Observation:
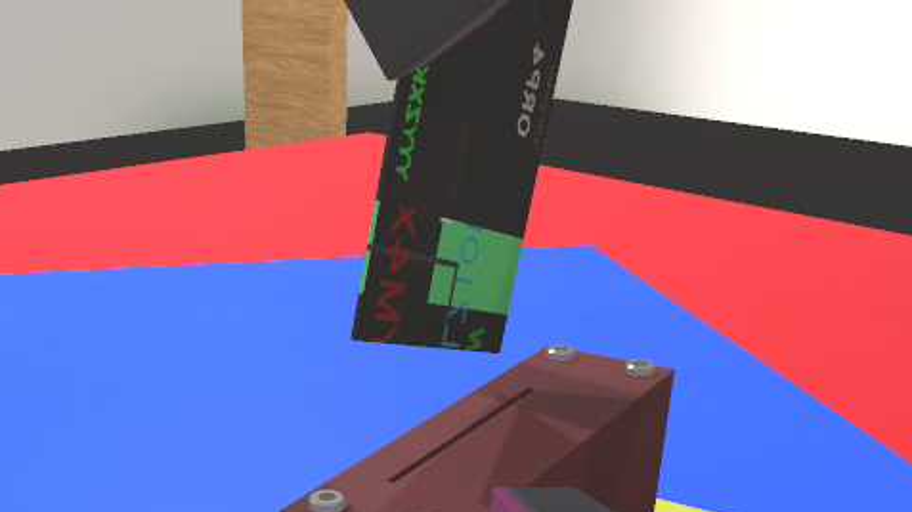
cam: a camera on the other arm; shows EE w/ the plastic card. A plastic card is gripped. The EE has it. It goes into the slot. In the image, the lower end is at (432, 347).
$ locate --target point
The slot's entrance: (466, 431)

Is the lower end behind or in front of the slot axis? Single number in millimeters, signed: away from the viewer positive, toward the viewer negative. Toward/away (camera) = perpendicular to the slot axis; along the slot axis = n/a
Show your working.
Lower end at (432, 347), slot at (466, 431)
Gap along the axis ≈ 14.7 mm
Pushed straight in, it lands at (428, 421)
Its miss has a component of 8.2 px away from the viewer
Scale that way ≈ 2.0 px/mm
Offset = 8.2 / 2.0 = 4.1 mm
So: 4.1

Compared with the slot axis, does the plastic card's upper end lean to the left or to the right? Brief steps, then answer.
Lower end at (432, 347)
50 mm back along its center line: (487, 62)
If it were straight, that would be at (445, 56)
The difference has a component of 42.6 px to the right
At about 5.94 px/mm, that's 42.6 / 5.94 = 7.2 mm
Its upper end leans asin(7.2 / 50) = 8° that way, so its lower end points to the left
So: right

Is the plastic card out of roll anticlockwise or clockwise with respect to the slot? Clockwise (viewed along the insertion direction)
clockwise

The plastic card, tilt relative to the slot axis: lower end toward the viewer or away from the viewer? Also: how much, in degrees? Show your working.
If it were straight, the plastic card would be seen about 72° from end-on
It's seen about 87° from end-on
Its upper end leans 87 - 72 = 15° away from the viewer, so its lower end points toward the viewer
So: 15° toward

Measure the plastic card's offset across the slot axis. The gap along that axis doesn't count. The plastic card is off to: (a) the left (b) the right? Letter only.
a

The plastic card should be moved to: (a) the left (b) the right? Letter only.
b
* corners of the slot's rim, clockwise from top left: (388, 479), (526, 388), (533, 390), (396, 481)
